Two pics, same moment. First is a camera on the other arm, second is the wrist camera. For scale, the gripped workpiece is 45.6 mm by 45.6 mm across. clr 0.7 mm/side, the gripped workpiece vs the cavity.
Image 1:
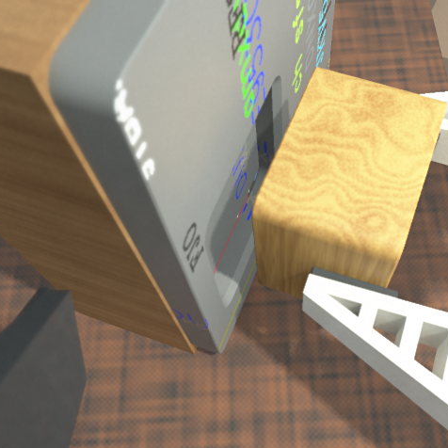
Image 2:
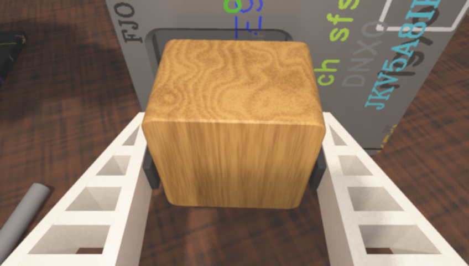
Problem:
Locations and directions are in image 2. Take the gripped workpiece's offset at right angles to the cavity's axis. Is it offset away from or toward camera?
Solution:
Toward

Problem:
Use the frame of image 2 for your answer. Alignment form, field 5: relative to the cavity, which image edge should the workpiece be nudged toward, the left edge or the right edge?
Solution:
Left edge

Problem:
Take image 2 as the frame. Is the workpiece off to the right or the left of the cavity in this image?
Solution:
The right
